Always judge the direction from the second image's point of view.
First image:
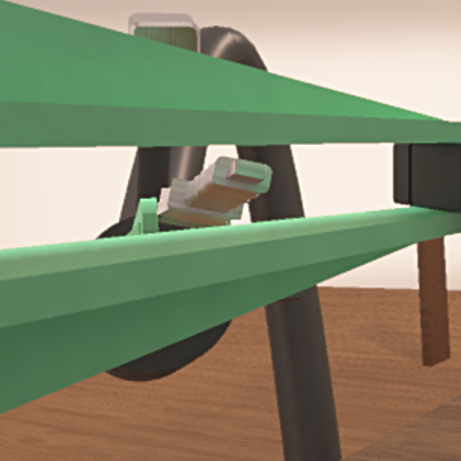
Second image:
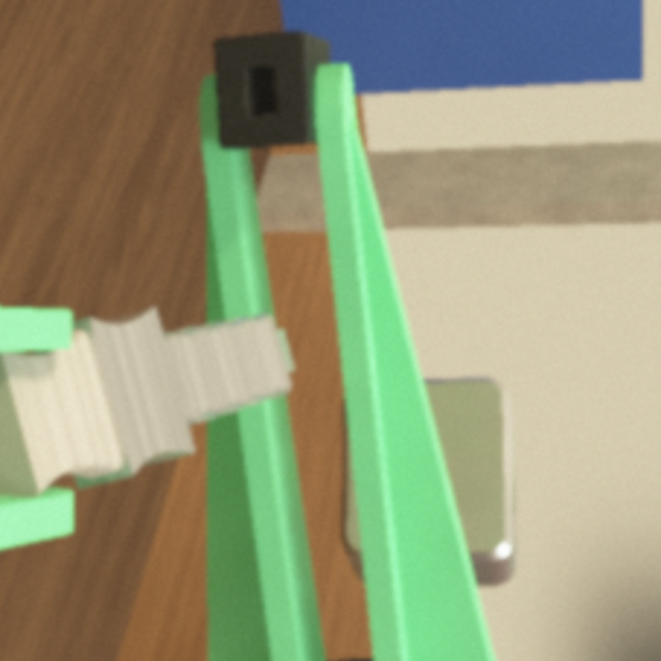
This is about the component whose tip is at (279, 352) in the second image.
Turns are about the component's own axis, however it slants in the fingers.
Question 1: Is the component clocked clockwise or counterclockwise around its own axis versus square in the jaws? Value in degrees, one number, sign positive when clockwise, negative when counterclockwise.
-14
